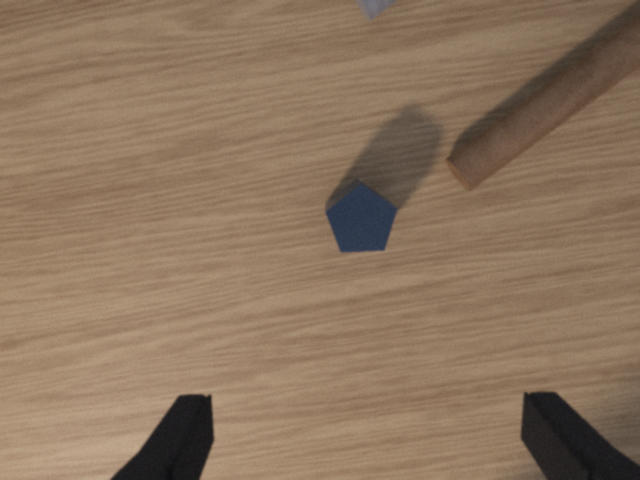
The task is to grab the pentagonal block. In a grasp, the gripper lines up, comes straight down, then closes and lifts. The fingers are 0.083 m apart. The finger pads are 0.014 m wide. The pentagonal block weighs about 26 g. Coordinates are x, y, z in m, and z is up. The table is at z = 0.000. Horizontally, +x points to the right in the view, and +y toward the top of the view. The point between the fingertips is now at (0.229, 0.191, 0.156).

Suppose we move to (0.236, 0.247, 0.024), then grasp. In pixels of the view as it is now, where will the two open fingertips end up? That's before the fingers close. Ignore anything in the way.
(279, 174) and (444, 172)

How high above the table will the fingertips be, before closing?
0.024 m

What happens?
A finger catches its edge, and pushes it aside.
